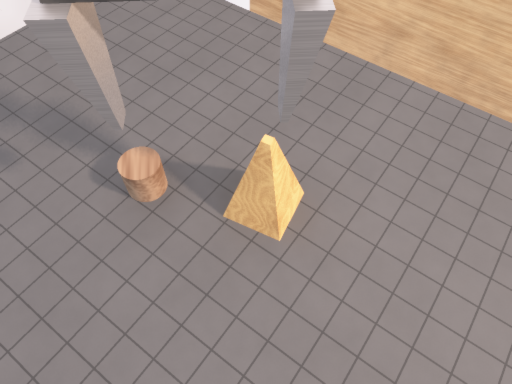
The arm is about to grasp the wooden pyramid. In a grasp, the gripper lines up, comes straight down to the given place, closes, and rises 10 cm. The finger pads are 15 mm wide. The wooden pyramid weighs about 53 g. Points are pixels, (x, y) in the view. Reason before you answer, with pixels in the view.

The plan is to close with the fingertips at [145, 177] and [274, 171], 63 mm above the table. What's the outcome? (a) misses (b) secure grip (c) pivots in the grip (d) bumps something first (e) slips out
Way in: a finger hits the wooden pyramid at [274, 152].
Answer: d
